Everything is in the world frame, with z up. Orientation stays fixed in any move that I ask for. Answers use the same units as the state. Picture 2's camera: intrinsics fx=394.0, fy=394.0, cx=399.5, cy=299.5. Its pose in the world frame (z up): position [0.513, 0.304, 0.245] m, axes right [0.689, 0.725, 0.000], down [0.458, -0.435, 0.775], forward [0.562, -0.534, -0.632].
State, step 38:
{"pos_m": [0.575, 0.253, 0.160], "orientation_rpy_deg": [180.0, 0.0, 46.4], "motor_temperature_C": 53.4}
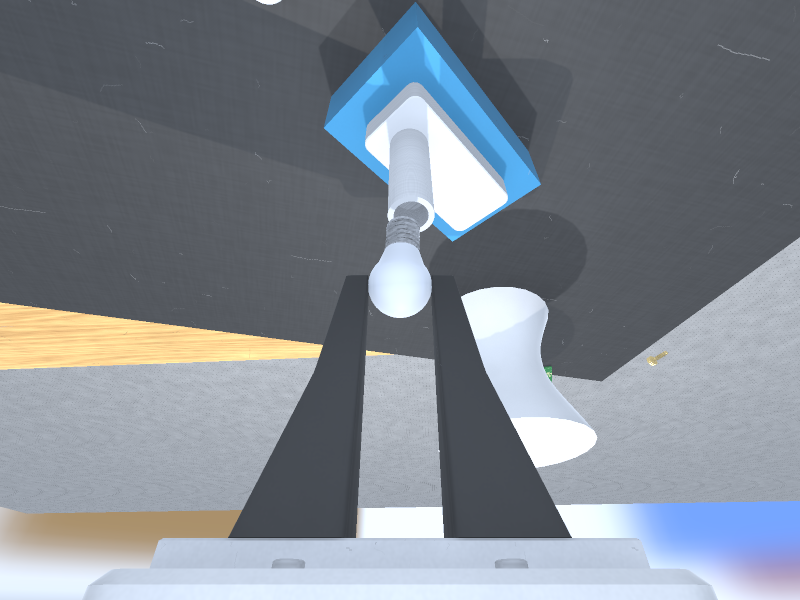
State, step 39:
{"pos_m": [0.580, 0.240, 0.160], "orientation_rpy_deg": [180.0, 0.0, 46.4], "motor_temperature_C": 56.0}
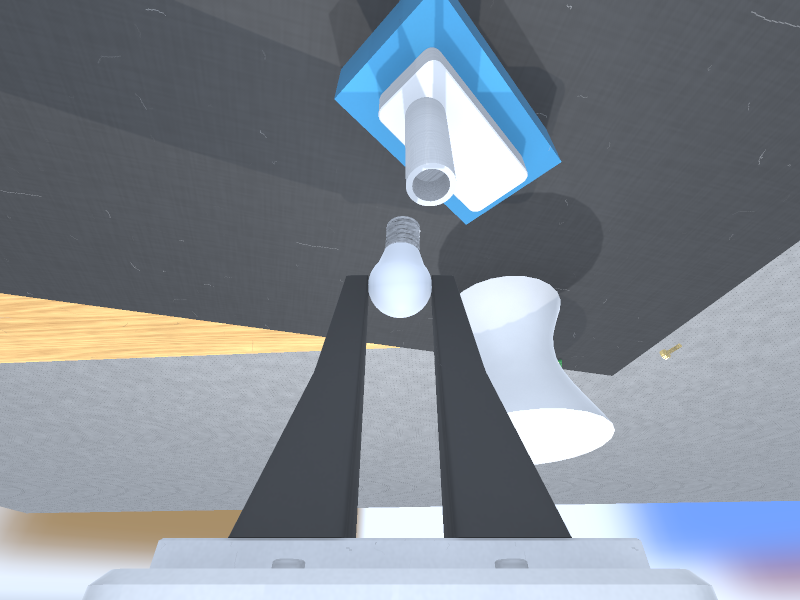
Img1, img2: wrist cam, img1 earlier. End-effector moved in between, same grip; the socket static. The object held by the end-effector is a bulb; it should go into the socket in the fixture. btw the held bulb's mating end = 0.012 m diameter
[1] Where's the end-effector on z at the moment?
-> 0.160 m

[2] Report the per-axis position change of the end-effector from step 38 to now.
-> [0.005, -0.013, 0.000]

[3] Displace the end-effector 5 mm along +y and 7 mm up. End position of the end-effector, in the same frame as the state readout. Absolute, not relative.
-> [0.580, 0.245, 0.167]
